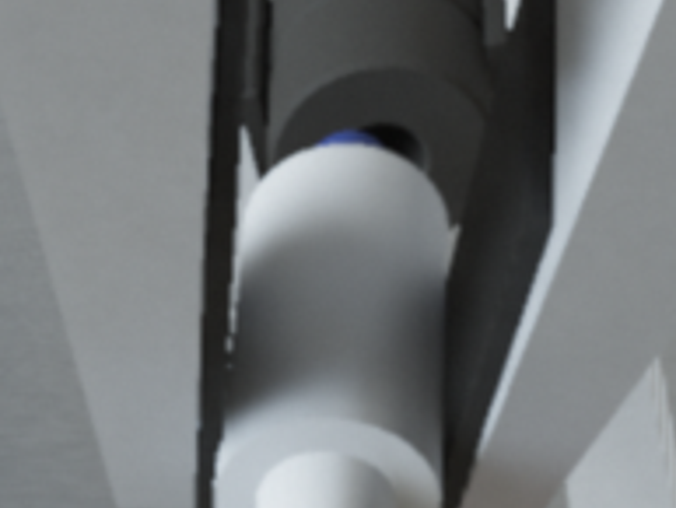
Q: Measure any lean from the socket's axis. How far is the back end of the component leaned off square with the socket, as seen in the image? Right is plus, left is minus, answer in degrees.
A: -2.4°
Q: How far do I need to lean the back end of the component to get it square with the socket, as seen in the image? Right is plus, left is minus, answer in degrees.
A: 2.4°
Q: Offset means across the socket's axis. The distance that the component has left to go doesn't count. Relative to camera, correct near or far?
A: Far
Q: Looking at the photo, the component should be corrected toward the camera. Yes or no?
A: No
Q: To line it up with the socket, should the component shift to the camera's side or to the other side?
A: the other side
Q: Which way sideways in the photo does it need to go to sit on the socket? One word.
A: right
